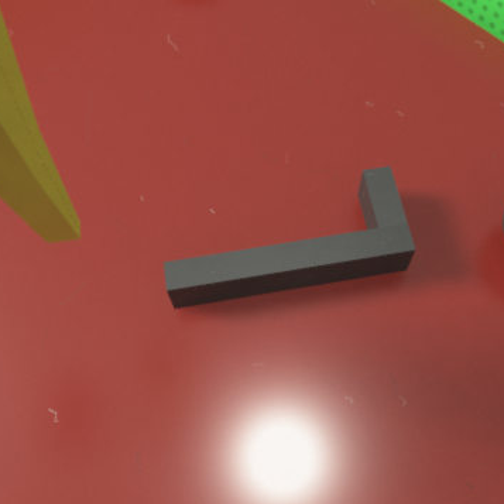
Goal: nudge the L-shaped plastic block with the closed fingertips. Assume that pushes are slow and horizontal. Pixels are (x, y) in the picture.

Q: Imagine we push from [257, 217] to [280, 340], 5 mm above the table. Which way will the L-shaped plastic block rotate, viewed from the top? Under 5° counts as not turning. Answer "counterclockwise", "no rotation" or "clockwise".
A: counterclockwise

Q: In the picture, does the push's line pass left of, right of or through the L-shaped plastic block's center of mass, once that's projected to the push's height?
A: Left of it

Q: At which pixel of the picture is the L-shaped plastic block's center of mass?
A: [310, 253]

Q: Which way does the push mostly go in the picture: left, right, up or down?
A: down
